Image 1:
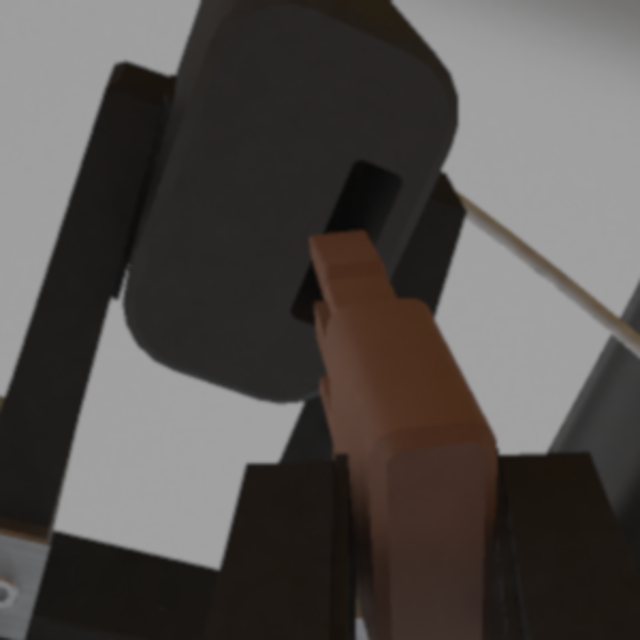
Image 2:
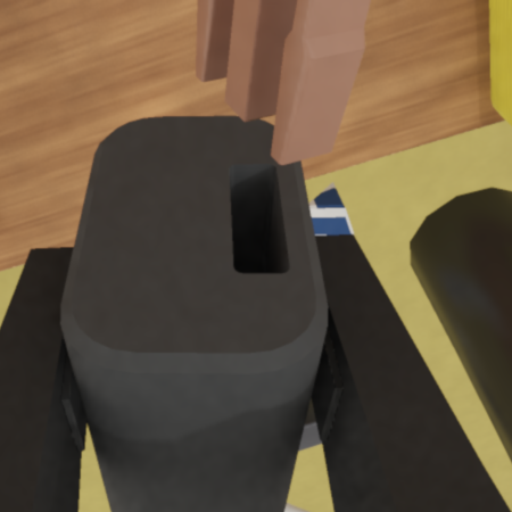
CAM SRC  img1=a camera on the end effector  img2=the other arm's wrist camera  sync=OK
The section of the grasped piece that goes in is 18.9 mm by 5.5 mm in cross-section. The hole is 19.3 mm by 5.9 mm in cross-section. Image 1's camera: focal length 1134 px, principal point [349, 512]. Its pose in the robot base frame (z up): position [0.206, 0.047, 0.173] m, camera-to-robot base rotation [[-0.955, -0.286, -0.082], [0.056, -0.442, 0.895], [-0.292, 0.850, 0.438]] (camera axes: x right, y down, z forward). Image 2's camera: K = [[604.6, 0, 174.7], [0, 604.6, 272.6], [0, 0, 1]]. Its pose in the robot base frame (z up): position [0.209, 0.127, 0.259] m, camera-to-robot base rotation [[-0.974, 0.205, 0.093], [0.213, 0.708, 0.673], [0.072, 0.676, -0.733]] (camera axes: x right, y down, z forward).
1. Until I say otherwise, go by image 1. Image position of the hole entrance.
[345, 248]
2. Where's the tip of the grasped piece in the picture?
[342, 314]
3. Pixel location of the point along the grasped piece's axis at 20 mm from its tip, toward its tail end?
[376, 410]
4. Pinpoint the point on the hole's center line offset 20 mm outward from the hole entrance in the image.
[364, 318]
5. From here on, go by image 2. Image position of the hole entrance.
[256, 213]
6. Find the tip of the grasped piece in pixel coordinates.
[258, 109]
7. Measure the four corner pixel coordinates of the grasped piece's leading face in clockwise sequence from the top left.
[194, 74], [240, 64], [333, 151], [280, 165]
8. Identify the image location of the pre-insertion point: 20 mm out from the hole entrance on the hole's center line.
[270, 46]
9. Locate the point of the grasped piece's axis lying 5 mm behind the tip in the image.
[265, 60]
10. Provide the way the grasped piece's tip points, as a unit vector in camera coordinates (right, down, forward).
[-0.03, 0.69, 0.72]
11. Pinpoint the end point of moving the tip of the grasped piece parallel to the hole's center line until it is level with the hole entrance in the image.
[250, 226]
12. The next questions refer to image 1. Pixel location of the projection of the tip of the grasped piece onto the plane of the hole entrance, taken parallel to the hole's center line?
[329, 263]
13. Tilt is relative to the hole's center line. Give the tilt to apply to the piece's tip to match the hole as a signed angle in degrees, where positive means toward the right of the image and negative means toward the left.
+3°
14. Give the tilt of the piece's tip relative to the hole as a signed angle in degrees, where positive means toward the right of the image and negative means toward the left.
-3°
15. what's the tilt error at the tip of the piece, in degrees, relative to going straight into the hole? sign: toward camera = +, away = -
+2°
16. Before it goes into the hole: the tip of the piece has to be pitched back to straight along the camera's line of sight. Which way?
Away from the lens
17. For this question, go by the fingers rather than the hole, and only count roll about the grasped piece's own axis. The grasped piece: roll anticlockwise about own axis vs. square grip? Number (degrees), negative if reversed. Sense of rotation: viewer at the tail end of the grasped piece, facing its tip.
0
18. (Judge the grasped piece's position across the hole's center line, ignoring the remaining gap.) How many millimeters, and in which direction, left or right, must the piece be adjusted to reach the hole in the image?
2.0 mm, right
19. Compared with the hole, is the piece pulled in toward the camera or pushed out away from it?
Pushed out
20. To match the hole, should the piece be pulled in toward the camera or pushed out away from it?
Pulled in
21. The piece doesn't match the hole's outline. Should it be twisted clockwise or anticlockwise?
clockwise
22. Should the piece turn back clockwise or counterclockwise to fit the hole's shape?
clockwise
